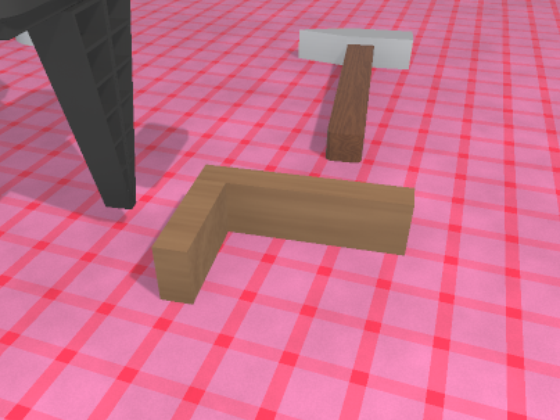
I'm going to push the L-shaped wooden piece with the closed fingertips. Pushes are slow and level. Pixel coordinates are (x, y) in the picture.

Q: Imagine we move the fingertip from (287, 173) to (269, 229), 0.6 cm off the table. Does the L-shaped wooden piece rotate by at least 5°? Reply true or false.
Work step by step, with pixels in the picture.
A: In the picture, it goes mostly down.
The center of mass is at (267, 218). Projected to the push's height, it's at (267, 232).
The push's line passes through the center of mass.
Pushing down, through the center of mass, slides it with almost no turn.
Answer: false
